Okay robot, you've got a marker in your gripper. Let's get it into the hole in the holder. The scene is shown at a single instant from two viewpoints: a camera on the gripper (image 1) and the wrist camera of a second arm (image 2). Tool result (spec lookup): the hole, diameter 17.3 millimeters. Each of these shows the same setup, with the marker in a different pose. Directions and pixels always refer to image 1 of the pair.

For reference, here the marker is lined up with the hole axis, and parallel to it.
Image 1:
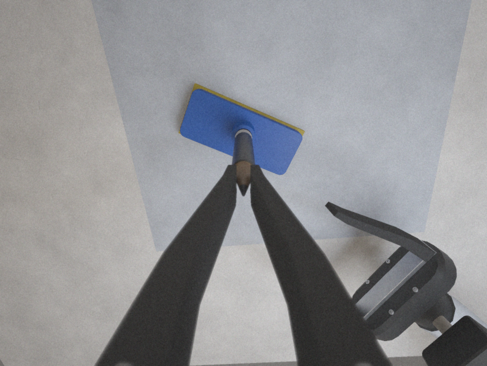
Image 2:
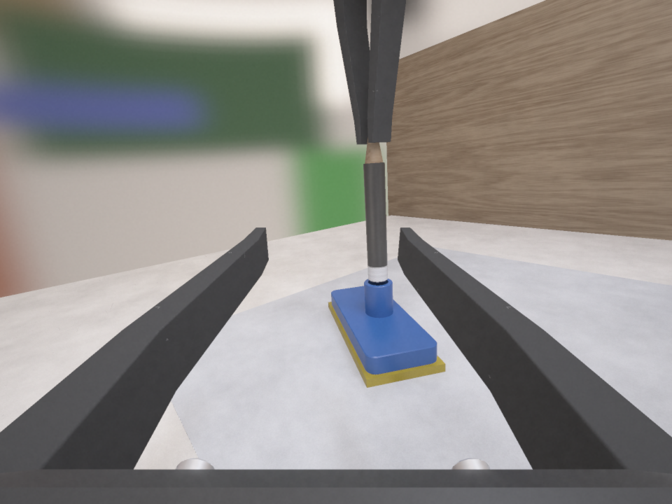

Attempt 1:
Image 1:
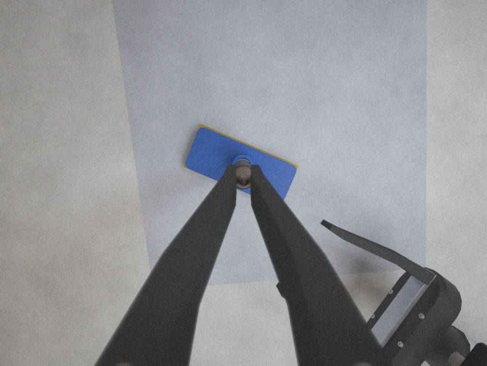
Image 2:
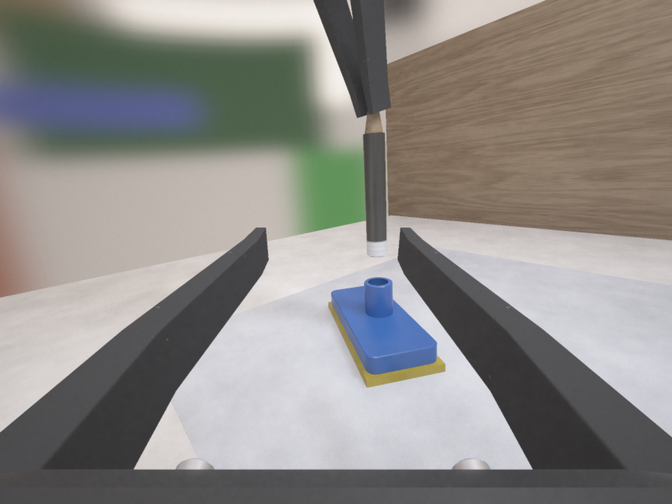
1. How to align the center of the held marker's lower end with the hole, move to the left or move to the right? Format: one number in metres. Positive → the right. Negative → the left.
0.0003
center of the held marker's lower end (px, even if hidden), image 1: (242, 166)
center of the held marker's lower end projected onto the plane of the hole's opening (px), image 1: (242, 165)
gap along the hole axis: 0.0238 m

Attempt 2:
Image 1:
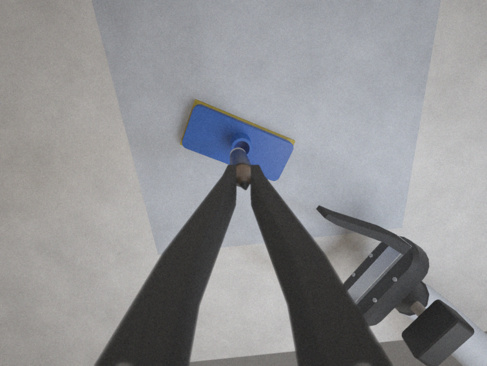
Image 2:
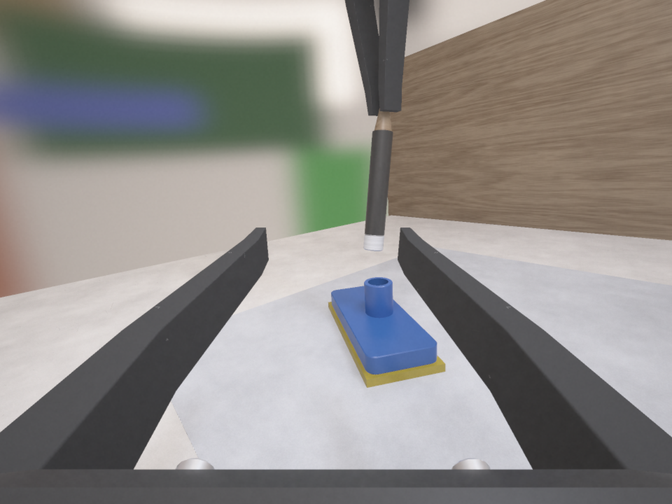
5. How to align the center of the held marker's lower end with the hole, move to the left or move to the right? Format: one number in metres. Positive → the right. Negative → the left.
0.0052
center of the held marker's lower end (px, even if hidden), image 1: (238, 155)
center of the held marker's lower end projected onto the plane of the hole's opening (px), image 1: (236, 148)
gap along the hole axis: 0.0272 m
